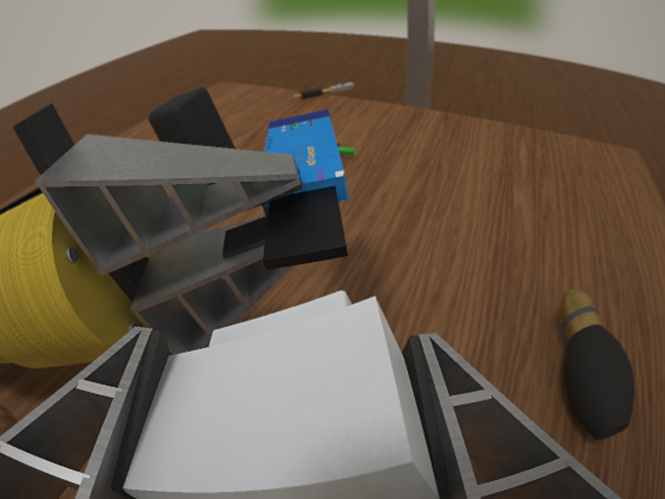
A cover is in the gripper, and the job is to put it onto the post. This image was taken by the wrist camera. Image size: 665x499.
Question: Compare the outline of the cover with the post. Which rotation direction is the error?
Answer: Counterclockwise

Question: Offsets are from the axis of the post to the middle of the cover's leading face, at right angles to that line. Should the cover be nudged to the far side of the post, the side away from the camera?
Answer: No

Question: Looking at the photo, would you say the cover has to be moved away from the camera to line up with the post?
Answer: No

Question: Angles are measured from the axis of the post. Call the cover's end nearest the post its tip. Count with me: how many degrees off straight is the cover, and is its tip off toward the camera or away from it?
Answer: 6 degrees, away from the camera.

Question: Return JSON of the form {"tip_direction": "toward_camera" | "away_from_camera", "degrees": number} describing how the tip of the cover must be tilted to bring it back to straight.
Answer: {"tip_direction": "toward_camera", "degrees": 6}

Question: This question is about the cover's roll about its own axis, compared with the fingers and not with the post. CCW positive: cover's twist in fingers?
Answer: +26°

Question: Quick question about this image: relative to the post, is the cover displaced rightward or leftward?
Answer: It's displaced leftward.

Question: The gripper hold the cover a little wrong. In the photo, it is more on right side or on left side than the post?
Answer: Left side

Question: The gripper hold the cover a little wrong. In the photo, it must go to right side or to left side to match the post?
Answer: Right side
